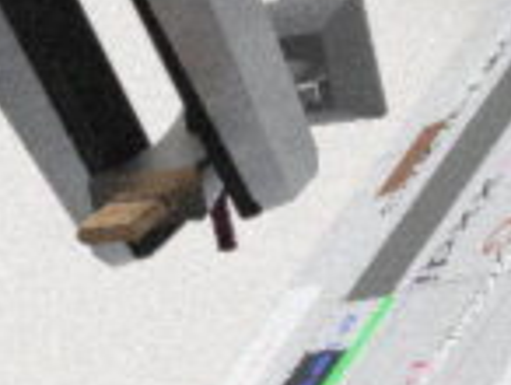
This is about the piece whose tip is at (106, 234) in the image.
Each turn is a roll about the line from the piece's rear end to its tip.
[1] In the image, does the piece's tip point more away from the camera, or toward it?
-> Toward
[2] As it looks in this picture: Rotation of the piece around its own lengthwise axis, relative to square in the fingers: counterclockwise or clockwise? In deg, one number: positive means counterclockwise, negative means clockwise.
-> -15
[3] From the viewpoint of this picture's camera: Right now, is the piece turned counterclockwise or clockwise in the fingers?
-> Clockwise
